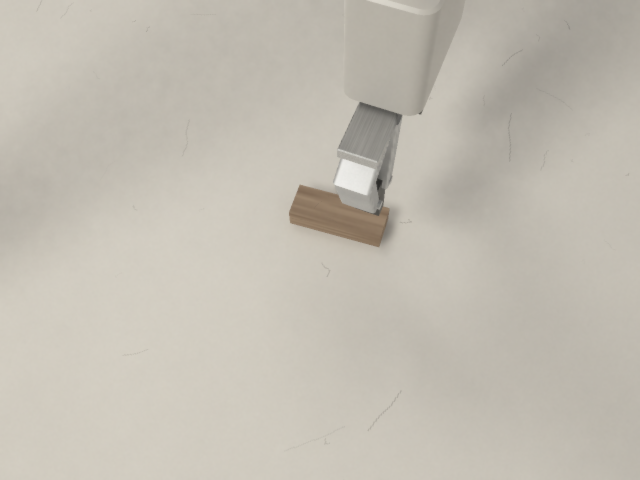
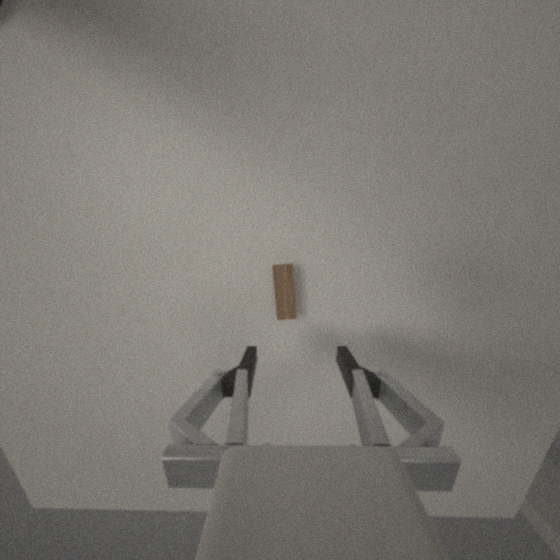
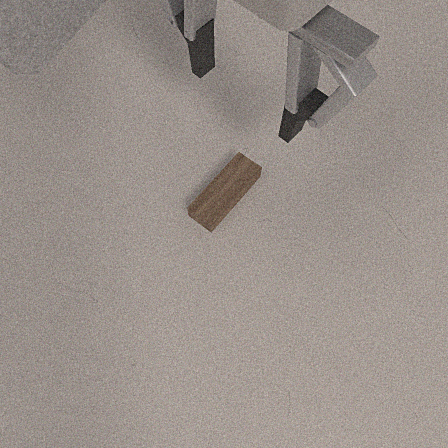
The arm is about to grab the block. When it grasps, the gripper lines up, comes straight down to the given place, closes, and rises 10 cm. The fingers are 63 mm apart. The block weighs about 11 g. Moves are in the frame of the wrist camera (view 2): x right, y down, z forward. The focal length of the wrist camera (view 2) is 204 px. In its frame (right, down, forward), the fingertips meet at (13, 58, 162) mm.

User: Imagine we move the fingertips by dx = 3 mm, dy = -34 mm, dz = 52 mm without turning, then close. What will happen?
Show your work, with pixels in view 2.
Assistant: Open fingertips: (265, 303) and (325, 303)
Their height above the table: 18 mm
Way in: clear.
Between the pads: nothing. They close 4 mm short of it.
Answer: The fingers miss it, and close on air.

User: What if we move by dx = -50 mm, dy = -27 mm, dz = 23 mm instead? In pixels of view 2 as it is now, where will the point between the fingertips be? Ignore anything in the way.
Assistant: (239, 314)

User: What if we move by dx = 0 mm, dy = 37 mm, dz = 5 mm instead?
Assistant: (296, 396)

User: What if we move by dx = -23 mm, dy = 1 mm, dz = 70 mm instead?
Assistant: (271, 332)

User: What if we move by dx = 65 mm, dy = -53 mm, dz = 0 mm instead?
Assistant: (378, 287)
